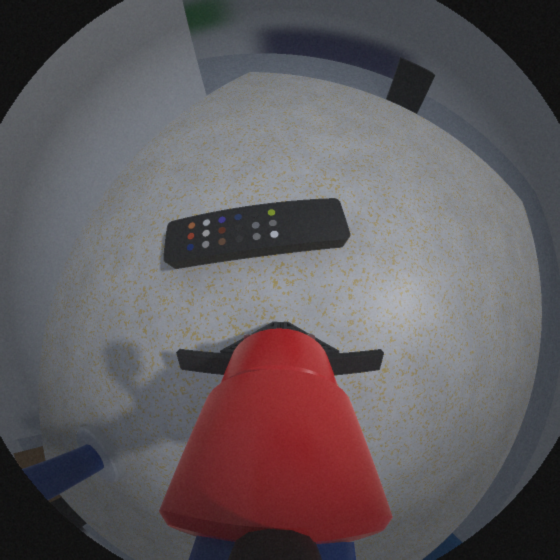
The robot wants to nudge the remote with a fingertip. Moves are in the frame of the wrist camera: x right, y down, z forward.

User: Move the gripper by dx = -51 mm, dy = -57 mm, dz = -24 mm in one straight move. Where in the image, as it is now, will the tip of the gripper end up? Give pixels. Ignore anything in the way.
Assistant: [212, 257]

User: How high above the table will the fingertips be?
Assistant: 44 mm

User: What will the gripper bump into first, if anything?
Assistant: Nothing
